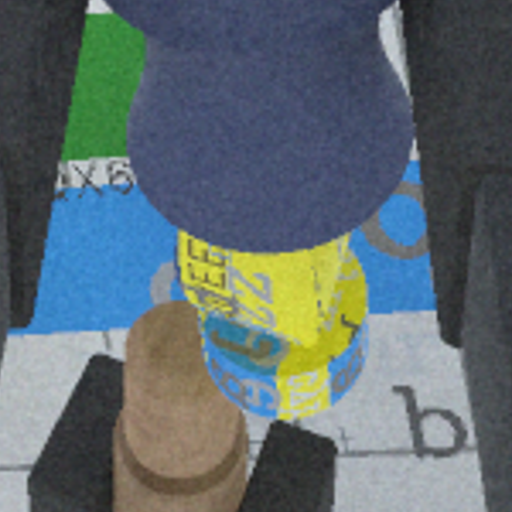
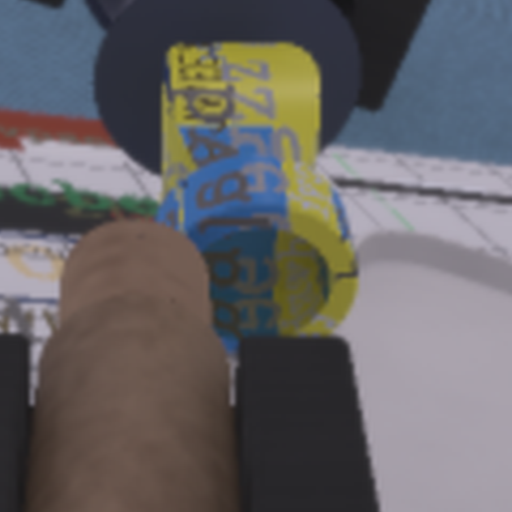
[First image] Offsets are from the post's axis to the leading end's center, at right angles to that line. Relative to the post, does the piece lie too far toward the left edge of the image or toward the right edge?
It lies too far toward the right edge.
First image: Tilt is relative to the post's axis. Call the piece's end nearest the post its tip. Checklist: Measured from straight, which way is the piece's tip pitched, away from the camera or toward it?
The tip is pitched 6° away from the camera.
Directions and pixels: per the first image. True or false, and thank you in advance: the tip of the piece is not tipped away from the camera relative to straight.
False
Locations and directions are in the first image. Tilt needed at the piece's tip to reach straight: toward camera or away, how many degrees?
Toward, 6°
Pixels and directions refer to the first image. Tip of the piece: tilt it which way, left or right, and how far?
5° to the left
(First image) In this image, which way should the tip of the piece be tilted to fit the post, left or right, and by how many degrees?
Left, 5 degrees
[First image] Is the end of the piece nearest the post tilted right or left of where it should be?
right
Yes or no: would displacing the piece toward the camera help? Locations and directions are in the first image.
No
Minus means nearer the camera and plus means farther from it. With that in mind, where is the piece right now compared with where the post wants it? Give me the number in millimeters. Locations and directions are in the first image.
-1.2 mm
